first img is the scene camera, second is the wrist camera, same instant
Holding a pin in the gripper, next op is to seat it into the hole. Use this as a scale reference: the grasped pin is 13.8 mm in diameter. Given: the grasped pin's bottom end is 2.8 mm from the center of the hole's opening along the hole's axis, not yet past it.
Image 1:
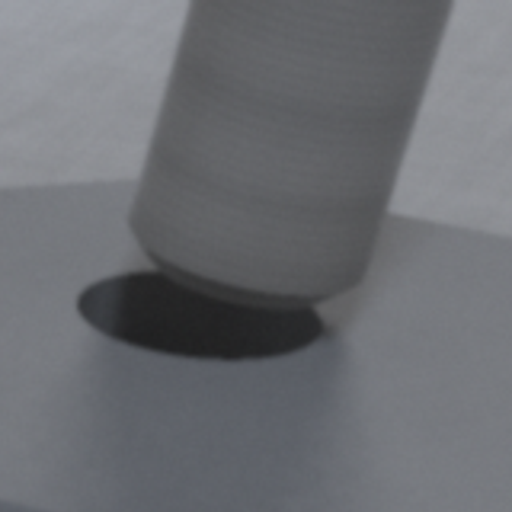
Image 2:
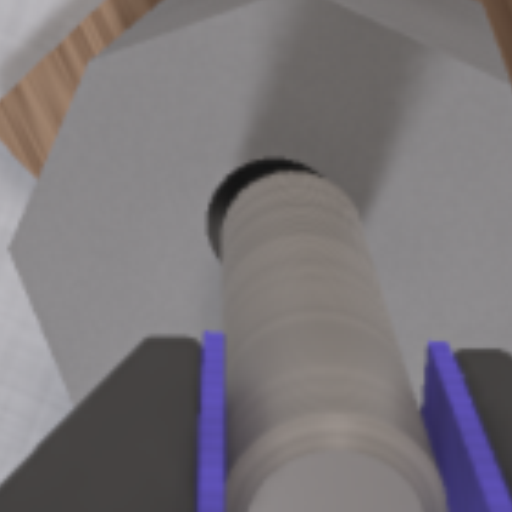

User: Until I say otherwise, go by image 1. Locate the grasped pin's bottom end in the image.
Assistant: [238, 269]
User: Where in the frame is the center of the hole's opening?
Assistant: [199, 314]
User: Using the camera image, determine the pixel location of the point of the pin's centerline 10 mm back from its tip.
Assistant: [288, 106]
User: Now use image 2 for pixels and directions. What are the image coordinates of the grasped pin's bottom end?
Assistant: [291, 234]
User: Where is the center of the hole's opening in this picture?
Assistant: [275, 225]
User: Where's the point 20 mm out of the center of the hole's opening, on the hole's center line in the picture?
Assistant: [254, 292]
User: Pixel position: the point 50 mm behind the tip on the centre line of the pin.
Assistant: [327, 481]
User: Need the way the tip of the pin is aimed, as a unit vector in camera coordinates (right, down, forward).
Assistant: [0.04, -0.30, 0.95]
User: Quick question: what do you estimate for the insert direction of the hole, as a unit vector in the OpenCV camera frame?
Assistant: [0.17, -0.29, 0.94]
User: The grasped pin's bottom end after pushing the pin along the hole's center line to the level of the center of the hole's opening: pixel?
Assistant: [293, 225]
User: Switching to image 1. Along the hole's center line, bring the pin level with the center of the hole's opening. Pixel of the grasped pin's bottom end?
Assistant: [231, 315]
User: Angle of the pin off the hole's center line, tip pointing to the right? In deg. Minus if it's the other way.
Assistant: -7
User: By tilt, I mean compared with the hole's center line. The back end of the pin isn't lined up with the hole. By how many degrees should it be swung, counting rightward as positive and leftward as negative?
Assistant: -7°
